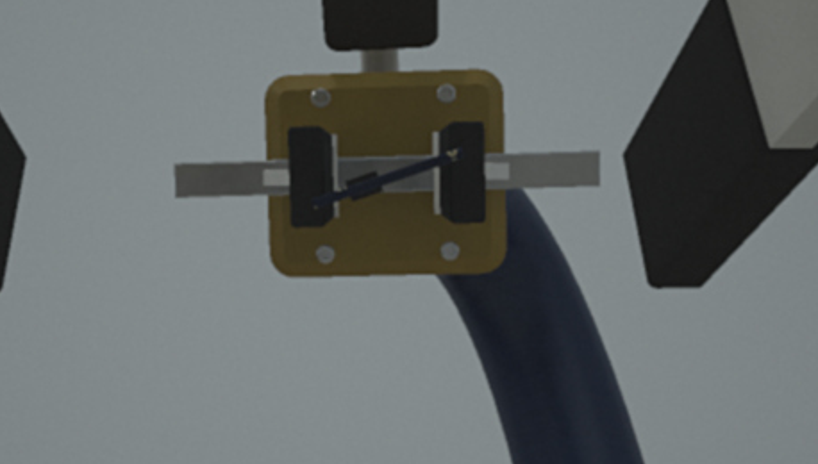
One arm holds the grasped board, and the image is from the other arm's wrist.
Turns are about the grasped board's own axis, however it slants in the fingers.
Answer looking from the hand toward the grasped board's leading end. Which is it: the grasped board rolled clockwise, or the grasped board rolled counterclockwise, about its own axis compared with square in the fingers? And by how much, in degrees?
17° clockwise

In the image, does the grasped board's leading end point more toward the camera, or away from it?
toward

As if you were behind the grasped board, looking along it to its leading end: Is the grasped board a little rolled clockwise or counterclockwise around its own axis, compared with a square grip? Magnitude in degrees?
17° clockwise

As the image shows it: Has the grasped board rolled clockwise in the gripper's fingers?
no
